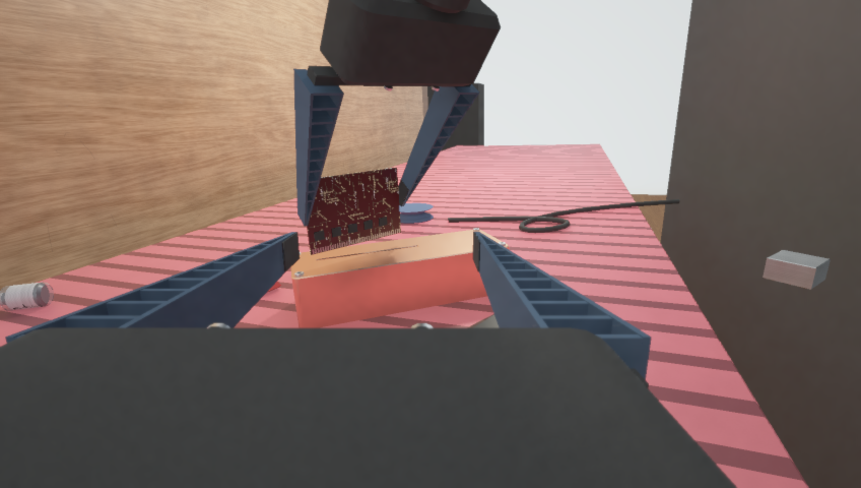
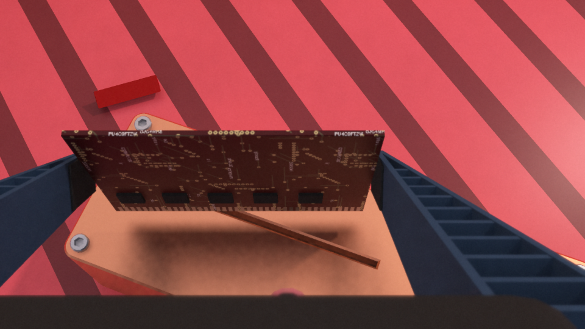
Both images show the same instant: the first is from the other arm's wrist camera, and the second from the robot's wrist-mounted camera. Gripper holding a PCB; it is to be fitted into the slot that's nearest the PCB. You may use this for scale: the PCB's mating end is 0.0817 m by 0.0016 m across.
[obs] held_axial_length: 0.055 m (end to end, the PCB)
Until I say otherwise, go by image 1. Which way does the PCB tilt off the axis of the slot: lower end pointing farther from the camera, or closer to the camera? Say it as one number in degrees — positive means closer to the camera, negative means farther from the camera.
0.0
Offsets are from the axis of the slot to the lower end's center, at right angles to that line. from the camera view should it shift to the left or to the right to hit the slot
to the right
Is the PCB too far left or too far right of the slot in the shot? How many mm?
Left, 7 mm
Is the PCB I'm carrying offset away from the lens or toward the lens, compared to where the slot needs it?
It's offset toward the lens.
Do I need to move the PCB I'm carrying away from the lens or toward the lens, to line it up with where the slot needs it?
I need to move it away from the lens.
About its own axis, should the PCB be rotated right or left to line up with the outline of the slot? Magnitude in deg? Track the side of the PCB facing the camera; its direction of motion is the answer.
left, 20.5°
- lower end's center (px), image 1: [358, 243]
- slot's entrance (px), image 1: [368, 252]
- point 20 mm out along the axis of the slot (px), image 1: [366, 228]
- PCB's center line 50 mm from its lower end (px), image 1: [353, 180]
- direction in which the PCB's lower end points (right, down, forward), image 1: [0.04, 0.96, 0.29]
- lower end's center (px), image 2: [239, 209]
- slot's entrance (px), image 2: [263, 223]
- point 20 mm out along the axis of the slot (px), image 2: [260, 202]
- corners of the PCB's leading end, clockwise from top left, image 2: [122, 206], [356, 206], [357, 211], [122, 211]
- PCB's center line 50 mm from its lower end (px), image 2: [225, 142]
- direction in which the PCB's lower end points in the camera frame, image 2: [0.00, 0.41, 0.91]
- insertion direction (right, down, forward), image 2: [0.00, 0.41, 0.91]
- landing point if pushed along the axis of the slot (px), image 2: [241, 218]
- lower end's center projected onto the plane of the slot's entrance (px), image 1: [359, 254]
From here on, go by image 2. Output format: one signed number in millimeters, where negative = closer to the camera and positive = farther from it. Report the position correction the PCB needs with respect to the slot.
-3
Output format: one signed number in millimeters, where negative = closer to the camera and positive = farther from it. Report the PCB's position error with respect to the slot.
3
